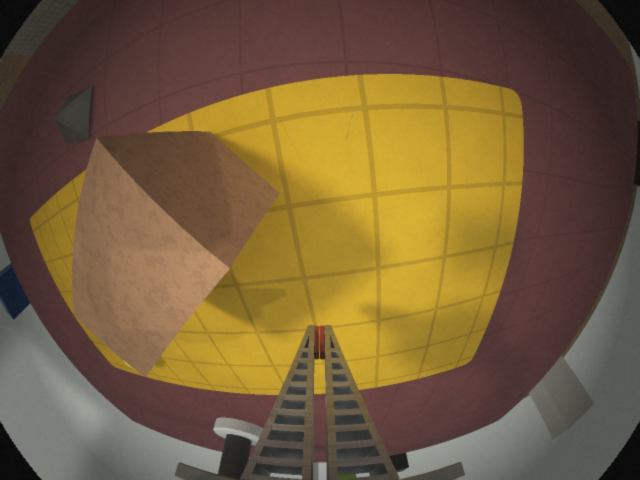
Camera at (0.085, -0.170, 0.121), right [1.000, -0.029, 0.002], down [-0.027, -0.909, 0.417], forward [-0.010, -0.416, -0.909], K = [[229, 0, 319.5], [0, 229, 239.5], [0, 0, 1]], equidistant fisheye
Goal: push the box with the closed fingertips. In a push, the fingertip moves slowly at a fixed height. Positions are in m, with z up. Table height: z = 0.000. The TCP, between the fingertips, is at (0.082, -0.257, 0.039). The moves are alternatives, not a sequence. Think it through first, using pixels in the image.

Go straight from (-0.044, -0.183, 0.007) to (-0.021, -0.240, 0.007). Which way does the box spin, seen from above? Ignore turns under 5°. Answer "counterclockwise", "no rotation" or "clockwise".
Center of mass: (162, 254)
Path: (125, 191) to (169, 267)
Looking along the push, its line passes 0.036 m right of the center of mass.
Pushing on the right turns it counterclockwise.
Answer: counterclockwise

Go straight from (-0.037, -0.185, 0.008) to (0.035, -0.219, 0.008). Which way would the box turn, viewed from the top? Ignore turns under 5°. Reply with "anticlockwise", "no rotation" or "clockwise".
Center of mass: (162, 254)
Path: (131, 192) to (233, 238)
Looking along the push, its line passes 0.007 m left of the center of mass.
Pushing on the left turns it clockwise.
Answer: clockwise

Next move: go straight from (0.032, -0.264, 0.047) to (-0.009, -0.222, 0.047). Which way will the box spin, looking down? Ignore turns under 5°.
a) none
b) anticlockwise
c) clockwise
Center of mass: (162, 254)
Path: (225, 344) to (138, 276)
Looking along the push, its line passes 0.017 m left of the center of mass.
Pushing on the left turns it clockwise.
Answer: c
